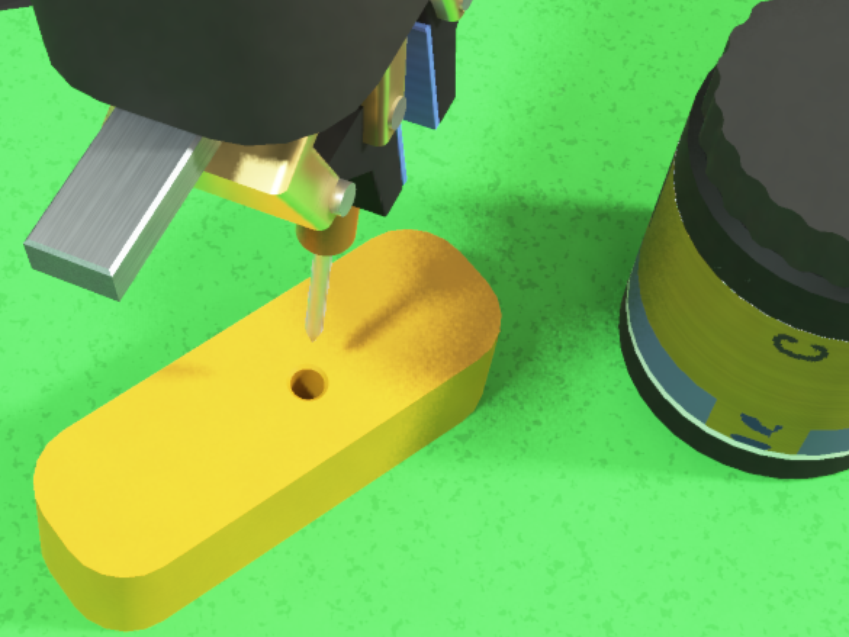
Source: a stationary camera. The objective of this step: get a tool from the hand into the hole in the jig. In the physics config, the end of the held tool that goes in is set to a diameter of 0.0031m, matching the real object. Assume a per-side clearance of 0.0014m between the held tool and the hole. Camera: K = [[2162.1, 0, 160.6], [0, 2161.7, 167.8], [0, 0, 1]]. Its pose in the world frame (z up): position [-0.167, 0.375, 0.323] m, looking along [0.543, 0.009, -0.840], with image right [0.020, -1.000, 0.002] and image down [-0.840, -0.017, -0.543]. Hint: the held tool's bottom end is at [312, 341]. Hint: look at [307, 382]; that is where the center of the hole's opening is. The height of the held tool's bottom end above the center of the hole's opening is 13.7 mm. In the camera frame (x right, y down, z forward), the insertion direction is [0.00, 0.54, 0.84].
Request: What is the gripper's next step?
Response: It's lined up and straight, so push it straight in.
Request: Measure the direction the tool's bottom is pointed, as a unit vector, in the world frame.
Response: [-0.01, 0.00, -1.00]
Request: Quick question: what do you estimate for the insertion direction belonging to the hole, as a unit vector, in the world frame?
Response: [0.00, 0.00, -1.00]
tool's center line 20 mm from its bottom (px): [319, 280]
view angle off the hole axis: 27°
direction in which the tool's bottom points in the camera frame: [0.00, 0.55, 0.83]
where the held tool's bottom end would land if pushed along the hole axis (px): [307, 379]
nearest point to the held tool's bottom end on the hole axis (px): [312, 344]
